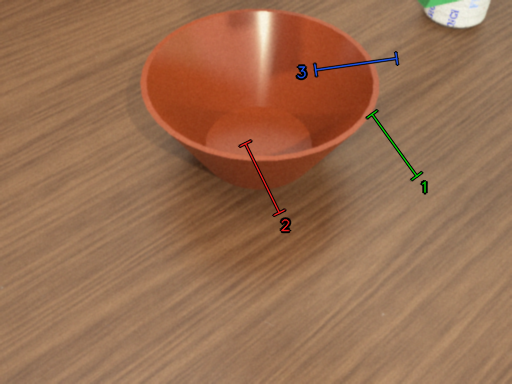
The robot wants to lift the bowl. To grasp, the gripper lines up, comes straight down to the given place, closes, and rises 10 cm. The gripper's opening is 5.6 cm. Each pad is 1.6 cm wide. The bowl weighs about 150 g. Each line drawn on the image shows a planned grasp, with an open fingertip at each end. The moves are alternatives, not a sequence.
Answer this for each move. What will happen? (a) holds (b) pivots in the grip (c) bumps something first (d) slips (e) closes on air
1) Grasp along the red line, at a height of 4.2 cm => b
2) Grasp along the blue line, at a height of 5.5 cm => b
